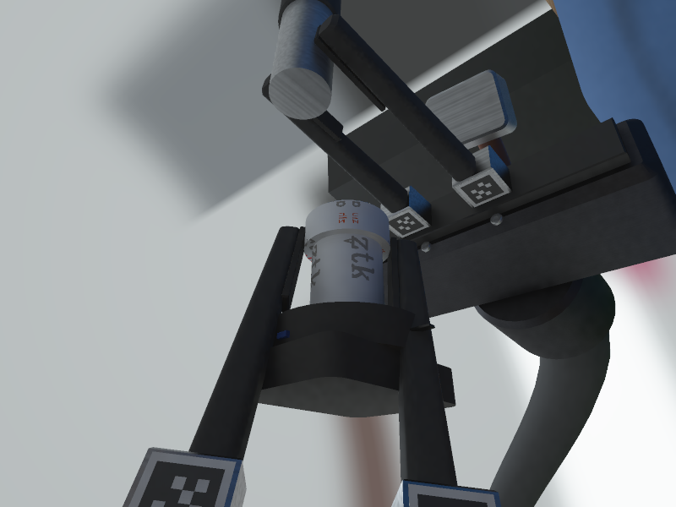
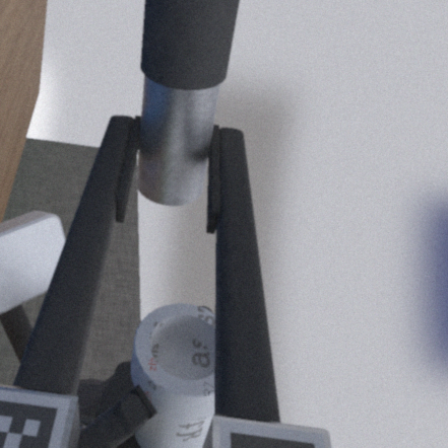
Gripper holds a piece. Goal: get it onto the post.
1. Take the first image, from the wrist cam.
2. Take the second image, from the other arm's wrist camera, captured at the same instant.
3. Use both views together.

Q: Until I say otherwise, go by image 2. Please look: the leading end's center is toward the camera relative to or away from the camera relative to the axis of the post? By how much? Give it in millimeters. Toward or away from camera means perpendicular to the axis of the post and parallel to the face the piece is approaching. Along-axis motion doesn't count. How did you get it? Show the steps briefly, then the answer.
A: Image 2: leading end at (187, 345), post at (169, 184)
Image 1: leading end at (347, 224), post at (300, 95)
Let g be the gap along the axis, d the offset away from image 2's camera, and s the offset to the right in image 2
s ≈ 11.2 mm
In image 2 it looks 40.9 mm out along the axis: 0.79 g - 0.61 d + 0.03 s = 40.9
In image 1 it looks 20.9 mm across the axis (right is positive): -0.85 d - 0.53 s = 20.9
Solving: g = 27.0 mm, d = -31.6 mm
=> 31.6 mm toward
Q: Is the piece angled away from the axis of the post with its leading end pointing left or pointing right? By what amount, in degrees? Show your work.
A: Leading end at (187, 345)
30 mm back along its center line: (173, 410)
If it were straight, that would be at (175, 408)
The difference has a component of 1.8 px left
At about 3.45 px/mm, that's 1.8 / 3.45 = 0.5 mm
Its back end leans asin(0.5 / 30) = 1° that way, so its leading end points right
=> 1° right
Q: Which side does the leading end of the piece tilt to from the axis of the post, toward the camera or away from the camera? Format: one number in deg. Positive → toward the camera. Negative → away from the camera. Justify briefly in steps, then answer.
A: Leading end at (187, 345)
30 mm back along its center line: (173, 410)
If it were straight, that would be at (175, 408)
The difference has a component of 2.6 px toward the camera
At about 3.38 px/mm, that's 2.6 / 3.38 = 0.8 mm
Its back end leans asin(0.8 / 30) = 2° that way, so its leading end points away from the camera
=> -2
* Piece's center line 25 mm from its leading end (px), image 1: (347, 292)
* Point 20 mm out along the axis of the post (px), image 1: (293, 143)
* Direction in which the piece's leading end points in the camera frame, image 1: [0.01, -0.87, 0.49]
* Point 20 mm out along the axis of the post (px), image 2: (163, 235)
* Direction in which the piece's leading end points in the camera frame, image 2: [0.10, -0.85, -0.52]
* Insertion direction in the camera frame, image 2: [0.08, -0.84, -0.54]
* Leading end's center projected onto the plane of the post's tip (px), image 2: (200, 273)
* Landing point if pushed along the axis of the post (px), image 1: (349, 162)
